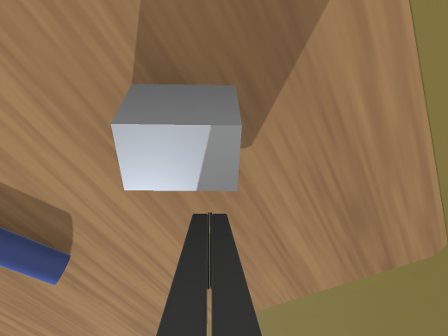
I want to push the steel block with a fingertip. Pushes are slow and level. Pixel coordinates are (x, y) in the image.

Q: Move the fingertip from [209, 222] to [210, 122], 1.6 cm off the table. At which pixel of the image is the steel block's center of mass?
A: [182, 135]

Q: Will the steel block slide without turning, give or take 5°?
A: No.
